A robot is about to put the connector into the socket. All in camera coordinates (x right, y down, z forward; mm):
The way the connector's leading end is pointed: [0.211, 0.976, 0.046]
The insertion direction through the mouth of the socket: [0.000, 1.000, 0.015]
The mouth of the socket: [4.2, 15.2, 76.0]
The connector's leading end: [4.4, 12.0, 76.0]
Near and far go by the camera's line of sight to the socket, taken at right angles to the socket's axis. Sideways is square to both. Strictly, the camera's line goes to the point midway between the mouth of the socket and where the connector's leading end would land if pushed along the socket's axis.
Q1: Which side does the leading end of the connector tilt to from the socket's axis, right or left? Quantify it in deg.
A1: 12.1° right
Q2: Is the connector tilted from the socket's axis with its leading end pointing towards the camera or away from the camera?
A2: away
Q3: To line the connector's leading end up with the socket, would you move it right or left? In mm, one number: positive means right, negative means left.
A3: -0.2
